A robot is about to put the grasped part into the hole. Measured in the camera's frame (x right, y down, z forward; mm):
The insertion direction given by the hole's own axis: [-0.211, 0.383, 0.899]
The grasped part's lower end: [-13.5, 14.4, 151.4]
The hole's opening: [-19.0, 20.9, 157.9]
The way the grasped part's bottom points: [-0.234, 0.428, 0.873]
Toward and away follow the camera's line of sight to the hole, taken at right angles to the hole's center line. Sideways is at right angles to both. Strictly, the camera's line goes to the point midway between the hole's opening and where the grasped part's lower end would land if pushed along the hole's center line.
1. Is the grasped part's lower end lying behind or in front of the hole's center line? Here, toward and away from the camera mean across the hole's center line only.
Behind

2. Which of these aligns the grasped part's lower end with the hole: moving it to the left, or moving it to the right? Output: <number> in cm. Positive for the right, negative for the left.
-0.2

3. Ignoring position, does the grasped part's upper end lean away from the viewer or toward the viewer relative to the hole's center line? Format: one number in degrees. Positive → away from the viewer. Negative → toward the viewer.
3
